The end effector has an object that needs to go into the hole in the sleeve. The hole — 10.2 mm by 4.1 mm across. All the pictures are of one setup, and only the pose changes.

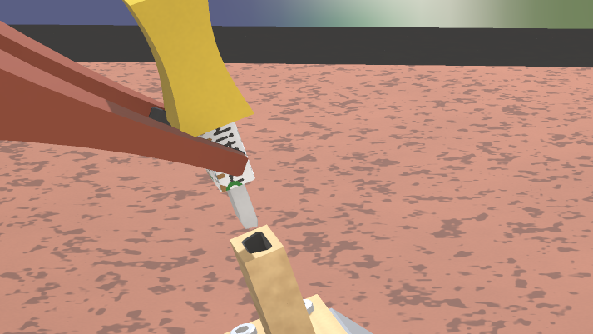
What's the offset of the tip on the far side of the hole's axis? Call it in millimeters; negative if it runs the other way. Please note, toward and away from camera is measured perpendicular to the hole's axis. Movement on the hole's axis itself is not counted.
0.0
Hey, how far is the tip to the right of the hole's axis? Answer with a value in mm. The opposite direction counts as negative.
0.0
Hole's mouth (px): (256, 243)
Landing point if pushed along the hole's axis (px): (256, 243)
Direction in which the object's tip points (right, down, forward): [0.28, 0.87, 0.41]

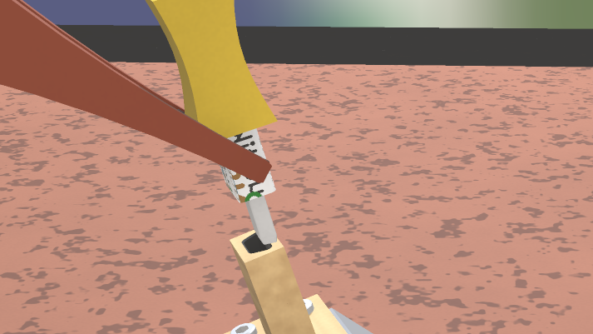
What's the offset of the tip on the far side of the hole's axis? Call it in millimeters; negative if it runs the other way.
-11.3
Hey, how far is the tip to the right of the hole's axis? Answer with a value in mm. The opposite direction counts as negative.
2.3
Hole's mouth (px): (256, 243)
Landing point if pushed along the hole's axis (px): (274, 259)
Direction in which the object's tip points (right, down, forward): [0.26, 0.90, 0.35]

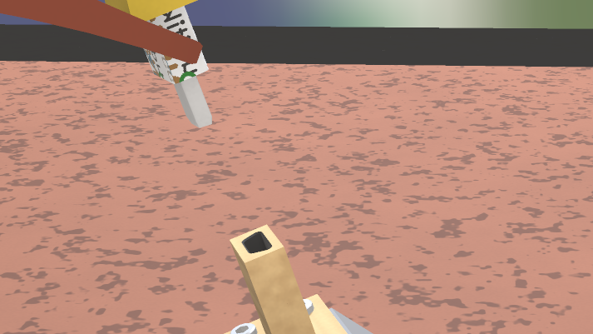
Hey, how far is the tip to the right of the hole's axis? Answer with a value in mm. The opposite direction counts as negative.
-1.8
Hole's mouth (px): (256, 243)
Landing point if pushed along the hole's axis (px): (247, 246)
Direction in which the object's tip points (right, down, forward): [0.30, 0.87, 0.40]

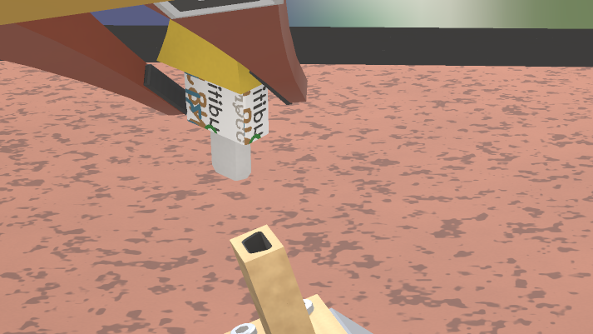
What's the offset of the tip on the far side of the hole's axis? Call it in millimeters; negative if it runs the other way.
0.5
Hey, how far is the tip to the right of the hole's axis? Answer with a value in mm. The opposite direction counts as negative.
-0.1
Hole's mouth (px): (256, 243)
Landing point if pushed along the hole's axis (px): (255, 242)
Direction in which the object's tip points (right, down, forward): [-0.04, 0.83, 0.56]

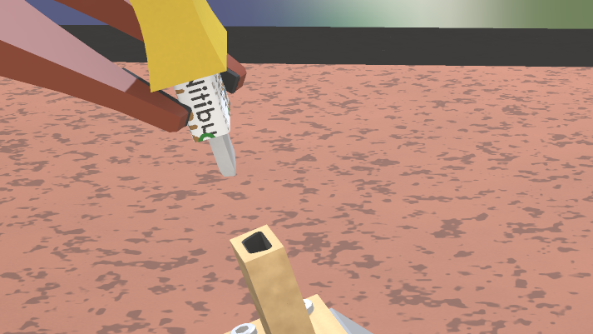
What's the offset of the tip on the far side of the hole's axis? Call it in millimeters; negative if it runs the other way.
1.9
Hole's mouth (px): (256, 243)
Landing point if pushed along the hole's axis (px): (255, 239)
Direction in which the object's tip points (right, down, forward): [0.24, 0.83, 0.50]

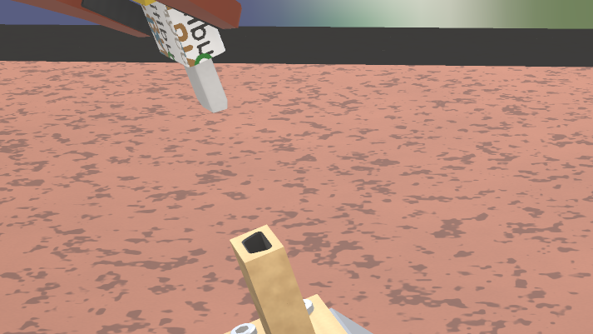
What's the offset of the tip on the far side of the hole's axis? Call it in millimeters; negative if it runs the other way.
-17.0
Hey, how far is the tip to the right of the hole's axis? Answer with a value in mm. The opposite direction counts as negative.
1.5
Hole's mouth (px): (256, 243)
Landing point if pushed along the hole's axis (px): (275, 272)
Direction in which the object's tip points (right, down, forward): [0.28, 0.84, 0.47]
